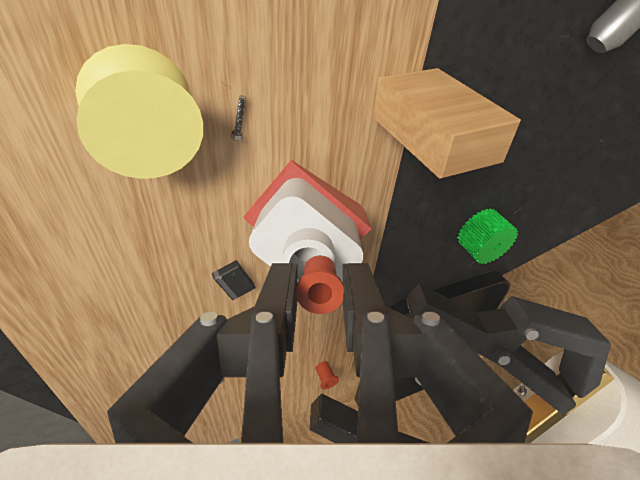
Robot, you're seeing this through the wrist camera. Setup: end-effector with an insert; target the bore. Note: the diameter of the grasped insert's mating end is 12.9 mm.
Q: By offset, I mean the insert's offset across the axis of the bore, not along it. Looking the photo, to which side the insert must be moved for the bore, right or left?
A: Left
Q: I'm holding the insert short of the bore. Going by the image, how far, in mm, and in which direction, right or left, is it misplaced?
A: 5 mm, right
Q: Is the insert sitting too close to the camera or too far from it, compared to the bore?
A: Too close
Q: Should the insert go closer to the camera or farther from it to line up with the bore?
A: Farther
